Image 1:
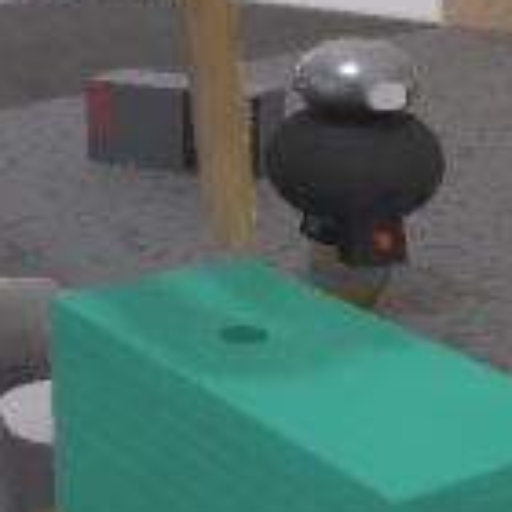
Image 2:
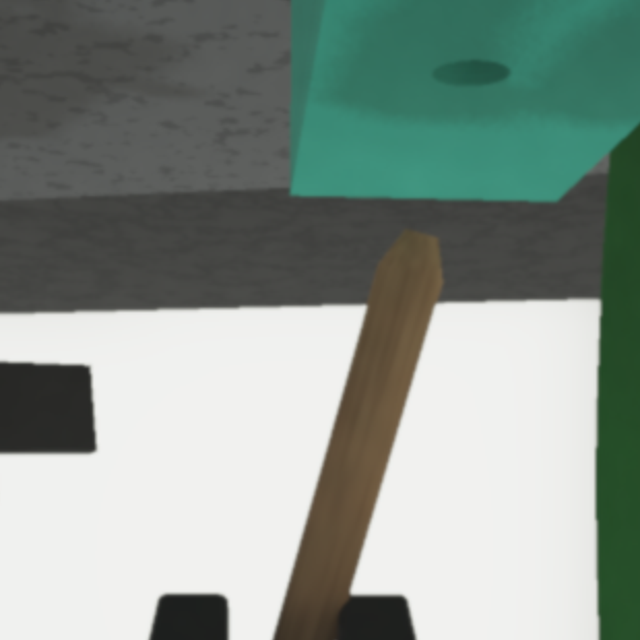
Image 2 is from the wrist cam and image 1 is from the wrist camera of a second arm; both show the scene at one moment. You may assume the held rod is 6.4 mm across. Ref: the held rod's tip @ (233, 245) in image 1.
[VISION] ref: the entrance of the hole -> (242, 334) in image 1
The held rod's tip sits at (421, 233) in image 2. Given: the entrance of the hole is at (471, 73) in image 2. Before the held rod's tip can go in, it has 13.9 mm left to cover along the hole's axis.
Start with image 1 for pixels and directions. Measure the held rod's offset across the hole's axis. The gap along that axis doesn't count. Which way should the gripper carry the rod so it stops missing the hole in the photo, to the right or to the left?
It should carry it to the right.
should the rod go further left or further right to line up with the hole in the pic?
further right
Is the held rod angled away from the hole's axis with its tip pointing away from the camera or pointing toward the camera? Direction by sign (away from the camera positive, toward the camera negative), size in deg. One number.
+18
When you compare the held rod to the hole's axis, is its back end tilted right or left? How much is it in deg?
left, 5°
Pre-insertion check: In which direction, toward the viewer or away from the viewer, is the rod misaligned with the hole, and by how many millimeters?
Toward the viewer, 4.9 mm
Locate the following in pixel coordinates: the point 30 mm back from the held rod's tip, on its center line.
(210, 33)
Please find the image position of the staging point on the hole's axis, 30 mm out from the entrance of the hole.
(245, 113)
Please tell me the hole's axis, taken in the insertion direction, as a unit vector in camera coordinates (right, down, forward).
[0.02, 0.93, 0.36]
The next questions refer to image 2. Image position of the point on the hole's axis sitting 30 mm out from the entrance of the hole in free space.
(468, 403)
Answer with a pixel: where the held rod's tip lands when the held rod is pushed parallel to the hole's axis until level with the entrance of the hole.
(423, 83)
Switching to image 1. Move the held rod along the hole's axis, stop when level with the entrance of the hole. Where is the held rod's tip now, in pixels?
(231, 347)
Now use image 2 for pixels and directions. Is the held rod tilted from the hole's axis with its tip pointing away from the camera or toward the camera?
toward
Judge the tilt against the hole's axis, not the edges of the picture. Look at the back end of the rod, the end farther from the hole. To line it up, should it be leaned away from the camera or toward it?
Toward it
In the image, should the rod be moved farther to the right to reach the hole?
Yes
